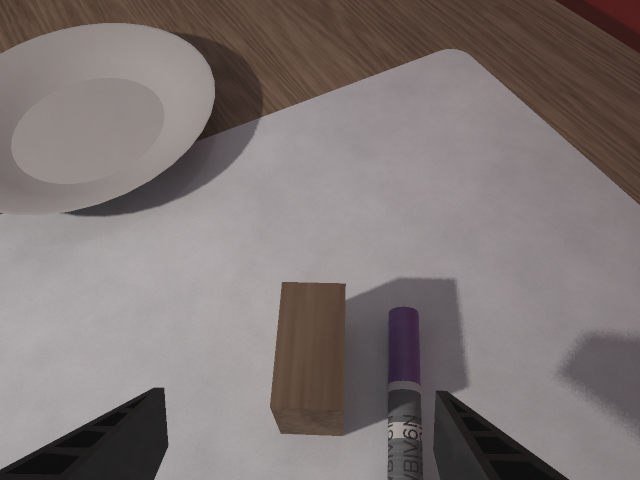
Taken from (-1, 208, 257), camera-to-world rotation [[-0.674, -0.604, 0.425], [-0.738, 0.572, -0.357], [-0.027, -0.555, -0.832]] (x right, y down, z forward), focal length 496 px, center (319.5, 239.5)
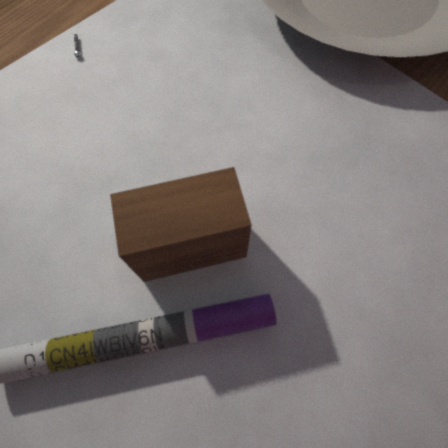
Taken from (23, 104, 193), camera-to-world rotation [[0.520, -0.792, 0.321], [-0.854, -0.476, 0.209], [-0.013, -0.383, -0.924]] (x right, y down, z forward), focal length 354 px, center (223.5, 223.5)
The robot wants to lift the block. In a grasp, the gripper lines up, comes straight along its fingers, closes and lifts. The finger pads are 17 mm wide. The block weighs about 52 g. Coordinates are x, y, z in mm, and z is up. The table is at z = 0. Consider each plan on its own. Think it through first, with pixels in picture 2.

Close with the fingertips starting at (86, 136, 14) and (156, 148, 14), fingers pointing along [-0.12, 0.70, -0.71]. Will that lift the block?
Open fingertips: (237, 231) and (279, 129)
Their height above the table: 14 mm
Way in: a finger hits the block at (245, 226).
Answer: No

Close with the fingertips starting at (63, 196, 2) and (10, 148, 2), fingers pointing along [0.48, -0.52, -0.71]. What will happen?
Open fingertips: (129, 219) and (142, 346)
Their height above the table: 2 mm
Way in: a finger hits the marker at (85, 355).
Answer: A finger hits the marker on the way in.

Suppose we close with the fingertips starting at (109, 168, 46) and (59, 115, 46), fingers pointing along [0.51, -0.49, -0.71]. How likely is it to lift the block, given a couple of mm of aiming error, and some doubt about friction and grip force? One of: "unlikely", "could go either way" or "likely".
Open fingertips: (208, 139) and (250, 276)
Their height above the table: 46 mm
Way in: clear.
The fingers overlap it by 11 mm from their tips.
Width at the pads: 30 mm
Once gripped, the pads press on it head-on.
Weight: about 52 g
Center of mass: (185, 229)
The pads can hold that.
Answer: likely

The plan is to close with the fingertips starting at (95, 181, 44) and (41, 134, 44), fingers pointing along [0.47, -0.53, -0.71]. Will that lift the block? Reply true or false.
Open fingertips: (170, 150) and (190, 292)
Their height above the table: 44 mm
Way in: clear.
The fingers overlap it by 15 mm from their tips.
Width at the pads: 31 mm
Once gripped, the pads press on it head-on.
Weight: about 52 g
Center of mass: (185, 229)
The pads can hold that.
Answer: true

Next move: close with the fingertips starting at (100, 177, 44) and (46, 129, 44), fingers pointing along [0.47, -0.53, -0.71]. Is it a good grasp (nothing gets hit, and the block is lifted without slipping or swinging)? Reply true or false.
Open fingertips: (183, 147) and (205, 288)
Their height above the table: 44 mm
Way in: clear.
The fingers overlap it by 15 mm from their tips.
Width at the pads: 31 mm
Once gripped, the pads press on it head-on.
Weight: about 52 g
Center of mass: (185, 229)
The pads can hold that.
Answer: true

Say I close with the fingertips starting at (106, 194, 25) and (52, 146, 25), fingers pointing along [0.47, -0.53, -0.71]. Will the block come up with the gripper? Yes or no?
Open fingertips: (168, 145) and (185, 267)
Their height above the table: 25 mm
Way in: clear.
The fingers overlap it by 36 mm from their tips.
Width at the pads: 30 mm
Once gripped, the pads press on it head-on.
Weight: about 52 g
Center of mass: (185, 229)
The pads can hold that.
Answer: Yes

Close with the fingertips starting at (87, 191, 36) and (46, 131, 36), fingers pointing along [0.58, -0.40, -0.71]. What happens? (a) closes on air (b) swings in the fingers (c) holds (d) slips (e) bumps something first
Open fingertips: (149, 162) and (202, 289)
Their height above the table: 36 mm
Way in: clear.
The fingers overlap it by 26 mm from their tips.
Width at the pads: 35 mm
Once gripped, the pads press on it head-on.
Weight: about 52 g
Center of mass: (185, 229)
The pads can hold that.
Answer: c
